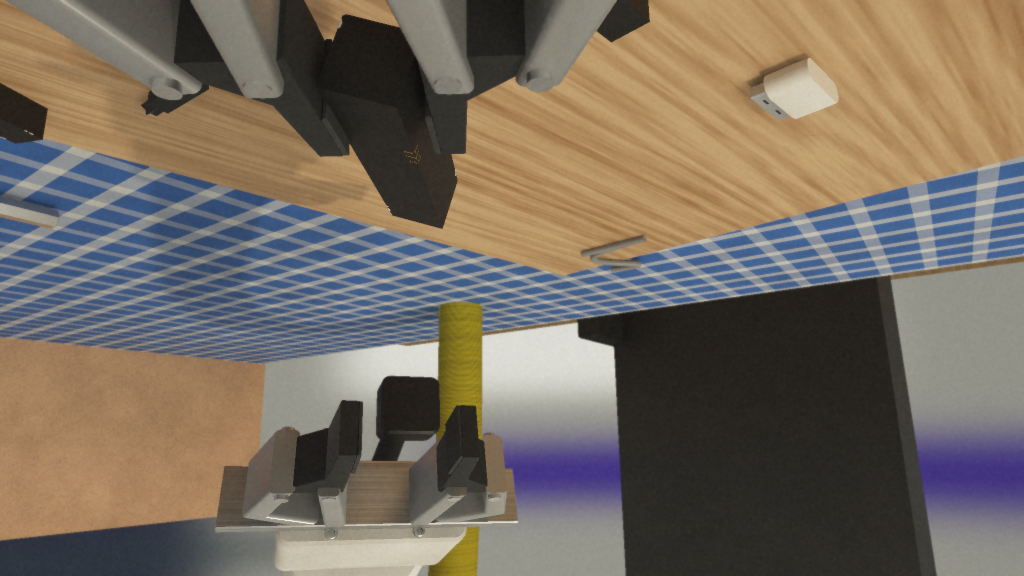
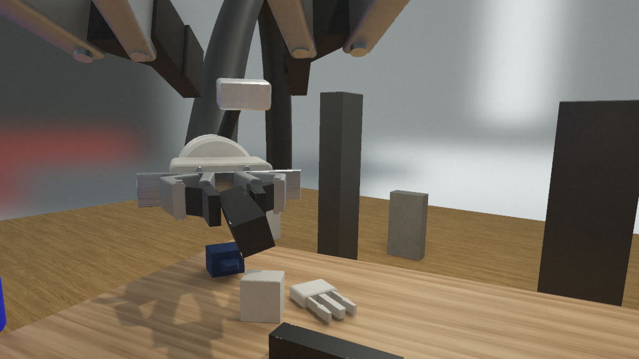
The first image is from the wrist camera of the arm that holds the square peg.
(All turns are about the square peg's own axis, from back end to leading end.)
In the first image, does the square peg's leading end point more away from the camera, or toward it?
away
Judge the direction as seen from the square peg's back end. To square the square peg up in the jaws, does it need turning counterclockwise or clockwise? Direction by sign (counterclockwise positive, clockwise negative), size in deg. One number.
17
